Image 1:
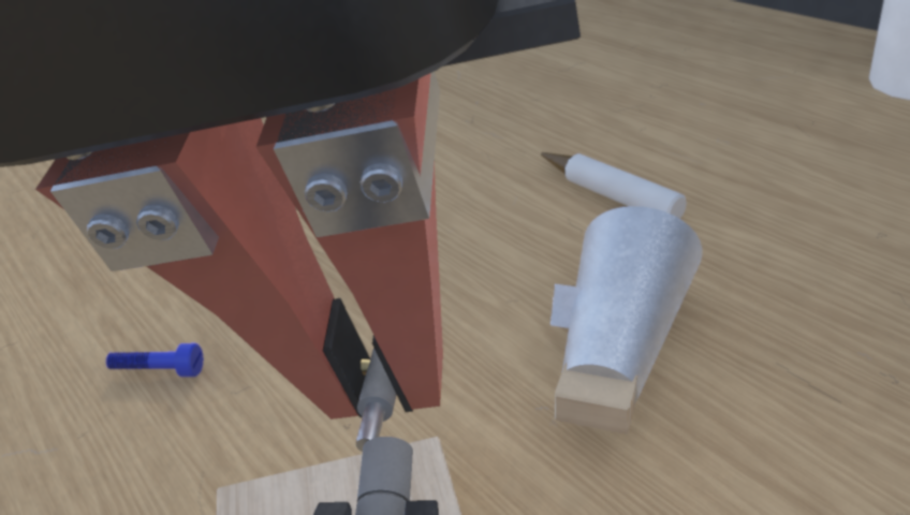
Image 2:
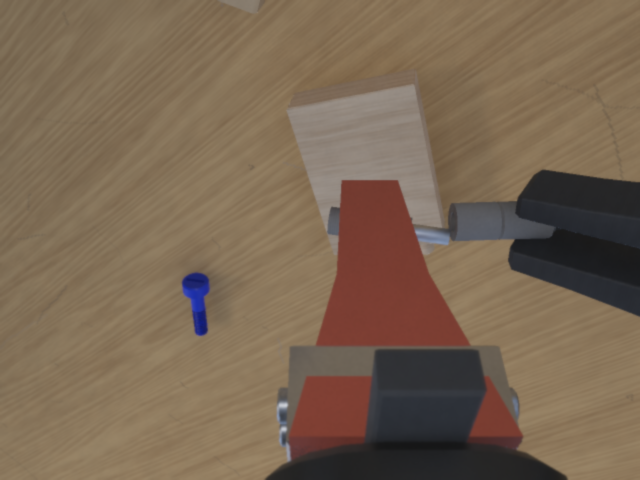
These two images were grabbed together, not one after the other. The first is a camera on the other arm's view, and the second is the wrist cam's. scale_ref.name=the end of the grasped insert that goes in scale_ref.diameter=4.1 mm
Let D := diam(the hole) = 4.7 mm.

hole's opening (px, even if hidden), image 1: (388, 449)
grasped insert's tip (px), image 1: (366, 445)
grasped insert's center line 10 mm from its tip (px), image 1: (375, 407)
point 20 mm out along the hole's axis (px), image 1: (395, 362)
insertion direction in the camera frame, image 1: [-0.02, 0.72, -0.69]
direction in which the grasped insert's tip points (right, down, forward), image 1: [-0.09, 0.56, -0.83]
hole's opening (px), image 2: (452, 222)
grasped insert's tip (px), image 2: (448, 237)
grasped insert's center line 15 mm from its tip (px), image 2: (388, 228)
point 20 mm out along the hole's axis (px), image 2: (370, 224)
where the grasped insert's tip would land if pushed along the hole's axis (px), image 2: (451, 237)
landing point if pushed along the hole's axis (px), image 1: (365, 448)
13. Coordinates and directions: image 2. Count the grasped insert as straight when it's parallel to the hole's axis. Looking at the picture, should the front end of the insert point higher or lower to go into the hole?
higher
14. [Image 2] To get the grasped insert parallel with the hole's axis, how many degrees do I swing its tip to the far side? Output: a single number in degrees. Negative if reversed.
8
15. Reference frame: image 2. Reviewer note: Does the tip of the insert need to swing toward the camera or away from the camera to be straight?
The tip needs to swing 8° away from the camera.
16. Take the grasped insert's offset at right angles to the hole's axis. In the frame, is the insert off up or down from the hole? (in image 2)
down
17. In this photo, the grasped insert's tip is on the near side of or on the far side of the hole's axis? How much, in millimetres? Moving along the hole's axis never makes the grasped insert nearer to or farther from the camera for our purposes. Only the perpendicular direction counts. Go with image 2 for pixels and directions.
far side, 2 mm
